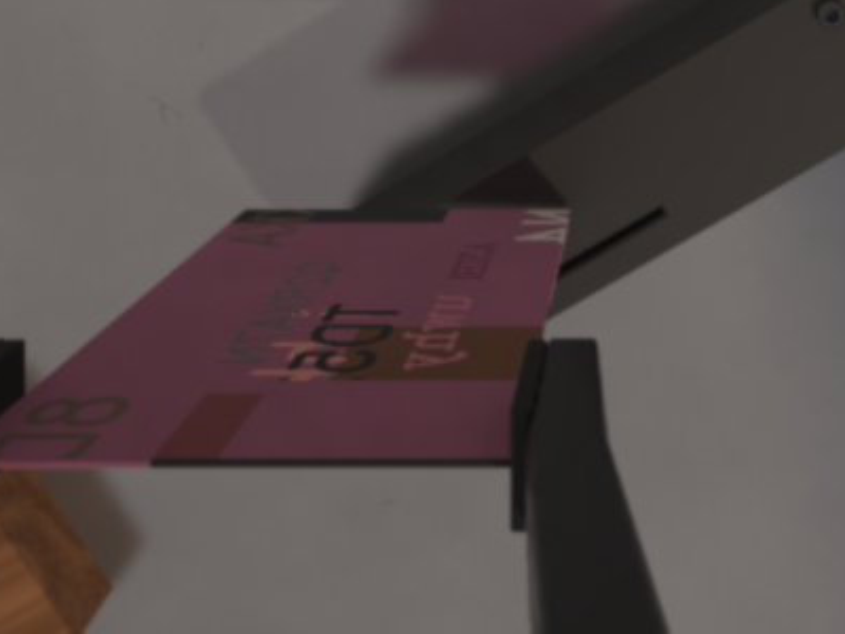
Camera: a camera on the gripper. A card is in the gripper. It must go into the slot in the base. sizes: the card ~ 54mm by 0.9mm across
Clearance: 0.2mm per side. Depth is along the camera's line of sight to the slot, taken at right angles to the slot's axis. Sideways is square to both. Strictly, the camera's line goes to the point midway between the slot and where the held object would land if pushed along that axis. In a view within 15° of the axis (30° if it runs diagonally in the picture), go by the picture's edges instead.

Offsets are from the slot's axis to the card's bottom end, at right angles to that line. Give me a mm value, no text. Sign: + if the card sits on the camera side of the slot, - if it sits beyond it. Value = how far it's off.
5.9

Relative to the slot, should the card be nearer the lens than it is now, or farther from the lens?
Farther

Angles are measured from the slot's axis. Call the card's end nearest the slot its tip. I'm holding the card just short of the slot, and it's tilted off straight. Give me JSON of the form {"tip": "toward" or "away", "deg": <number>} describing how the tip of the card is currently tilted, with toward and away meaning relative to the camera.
{"tip": "away", "deg": 7}

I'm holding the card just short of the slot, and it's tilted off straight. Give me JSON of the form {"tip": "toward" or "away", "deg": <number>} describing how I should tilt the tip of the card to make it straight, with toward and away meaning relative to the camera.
{"tip": "toward", "deg": 7}

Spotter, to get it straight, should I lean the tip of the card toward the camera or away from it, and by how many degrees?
Toward the camera, 7°

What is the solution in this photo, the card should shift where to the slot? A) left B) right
B

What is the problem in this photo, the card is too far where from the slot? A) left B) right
A

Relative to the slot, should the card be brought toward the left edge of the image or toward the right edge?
It should be brought toward the right edge.

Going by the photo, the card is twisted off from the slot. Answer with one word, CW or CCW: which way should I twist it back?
CCW

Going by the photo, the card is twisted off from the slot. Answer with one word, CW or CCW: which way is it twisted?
CW
